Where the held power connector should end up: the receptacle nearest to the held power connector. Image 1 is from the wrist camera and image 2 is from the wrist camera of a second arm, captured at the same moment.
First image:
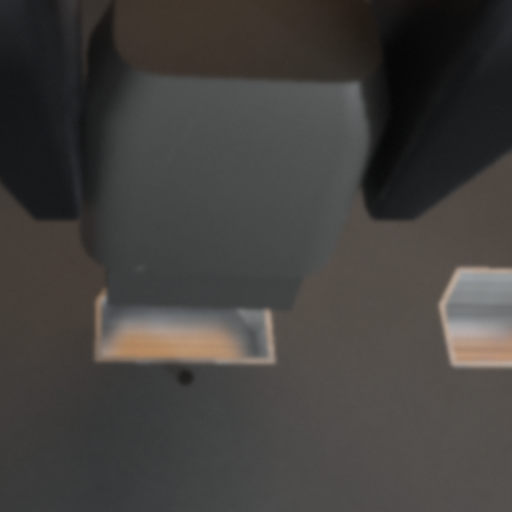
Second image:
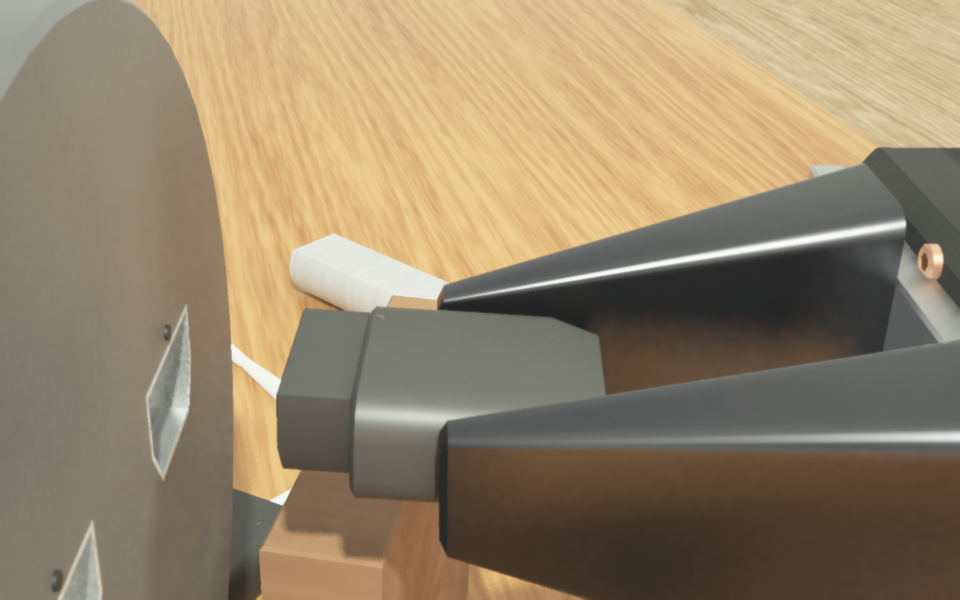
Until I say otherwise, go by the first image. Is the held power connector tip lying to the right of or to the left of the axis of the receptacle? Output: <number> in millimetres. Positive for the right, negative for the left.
0.6
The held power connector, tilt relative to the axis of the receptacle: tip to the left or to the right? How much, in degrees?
1.7 degrees left
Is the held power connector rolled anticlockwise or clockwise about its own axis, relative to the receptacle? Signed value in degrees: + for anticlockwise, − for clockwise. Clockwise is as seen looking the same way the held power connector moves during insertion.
0.0
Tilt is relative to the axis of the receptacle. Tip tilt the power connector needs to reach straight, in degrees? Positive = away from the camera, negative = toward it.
+1.6°
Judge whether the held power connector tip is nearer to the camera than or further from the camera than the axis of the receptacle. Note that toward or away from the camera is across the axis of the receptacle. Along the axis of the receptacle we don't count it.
Nearer
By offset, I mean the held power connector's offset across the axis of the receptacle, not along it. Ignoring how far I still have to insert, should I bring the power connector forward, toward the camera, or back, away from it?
I should bring it back.
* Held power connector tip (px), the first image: (196, 261)
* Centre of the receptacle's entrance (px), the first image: (183, 311)
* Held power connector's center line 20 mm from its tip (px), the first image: (218, 156)
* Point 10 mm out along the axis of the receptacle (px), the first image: (189, 272)
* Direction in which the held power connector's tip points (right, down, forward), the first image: [-0.06, 0.61, 0.79]
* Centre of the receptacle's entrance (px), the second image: (171, 397)
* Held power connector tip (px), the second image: (290, 392)
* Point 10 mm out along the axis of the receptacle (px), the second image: (252, 399)
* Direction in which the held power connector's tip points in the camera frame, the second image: [-1.00, -0.07, -0.01]
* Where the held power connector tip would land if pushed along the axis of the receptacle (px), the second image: (170, 389)
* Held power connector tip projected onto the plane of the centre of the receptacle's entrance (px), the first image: (186, 321)
